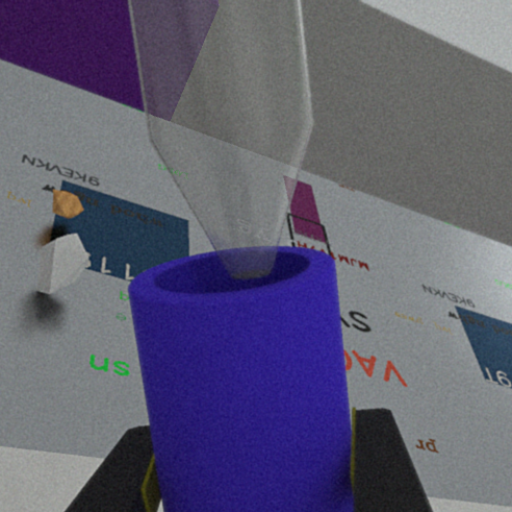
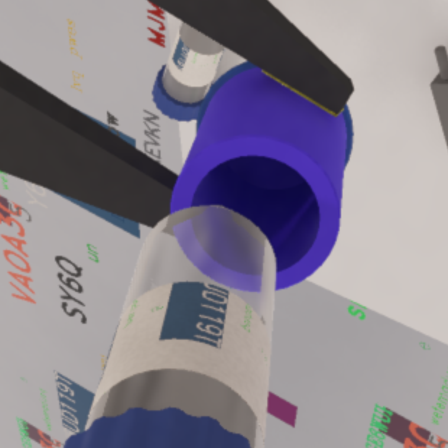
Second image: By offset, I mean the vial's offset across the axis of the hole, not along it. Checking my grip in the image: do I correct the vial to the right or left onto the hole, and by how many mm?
Right, 6.6 mm

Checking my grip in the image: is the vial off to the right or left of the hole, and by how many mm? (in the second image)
Left, 6.6 mm

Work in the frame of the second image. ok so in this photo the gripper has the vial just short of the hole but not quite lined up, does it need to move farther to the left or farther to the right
farther to the right

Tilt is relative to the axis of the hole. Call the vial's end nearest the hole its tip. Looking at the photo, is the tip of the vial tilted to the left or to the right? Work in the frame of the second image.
To the left.

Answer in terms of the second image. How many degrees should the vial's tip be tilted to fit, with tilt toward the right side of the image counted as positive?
2.6°

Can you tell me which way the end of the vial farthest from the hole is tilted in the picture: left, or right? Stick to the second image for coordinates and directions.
Right

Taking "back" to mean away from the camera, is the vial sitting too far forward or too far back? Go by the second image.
too far back

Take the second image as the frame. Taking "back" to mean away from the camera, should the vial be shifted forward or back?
forward
